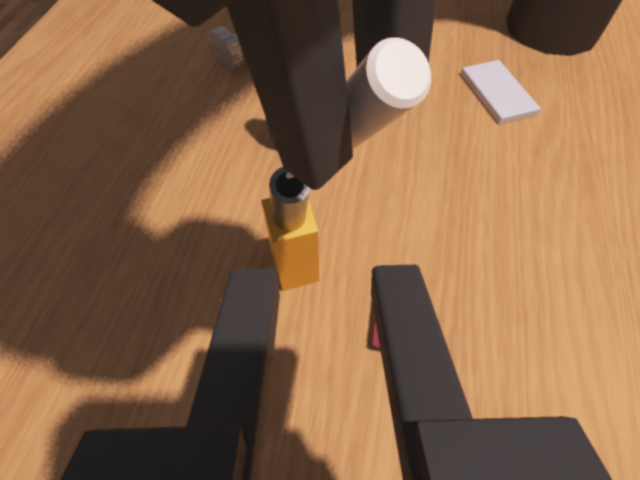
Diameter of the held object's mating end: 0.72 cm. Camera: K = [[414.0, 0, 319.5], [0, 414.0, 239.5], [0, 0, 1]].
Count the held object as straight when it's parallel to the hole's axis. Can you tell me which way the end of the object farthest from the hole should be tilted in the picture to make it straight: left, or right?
Left

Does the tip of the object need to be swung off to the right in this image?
Yes.

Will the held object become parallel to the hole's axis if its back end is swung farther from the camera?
Yes

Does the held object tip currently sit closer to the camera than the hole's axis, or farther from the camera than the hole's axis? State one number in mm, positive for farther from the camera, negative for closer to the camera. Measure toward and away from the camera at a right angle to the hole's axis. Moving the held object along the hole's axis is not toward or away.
0.6

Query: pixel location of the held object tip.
(288, 176)

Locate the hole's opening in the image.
(289, 184)

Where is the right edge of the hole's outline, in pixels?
(303, 184)

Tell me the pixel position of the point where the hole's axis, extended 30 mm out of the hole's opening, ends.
(290, 142)

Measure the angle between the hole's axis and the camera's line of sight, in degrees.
23°

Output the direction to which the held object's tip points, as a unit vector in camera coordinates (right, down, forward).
[-0.28, 0.04, 0.96]

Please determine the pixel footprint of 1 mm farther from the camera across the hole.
2.7

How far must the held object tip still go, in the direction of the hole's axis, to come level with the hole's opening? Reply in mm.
6.0 mm

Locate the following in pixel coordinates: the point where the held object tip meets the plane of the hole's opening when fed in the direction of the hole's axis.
(288, 183)

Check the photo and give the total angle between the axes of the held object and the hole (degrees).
17°
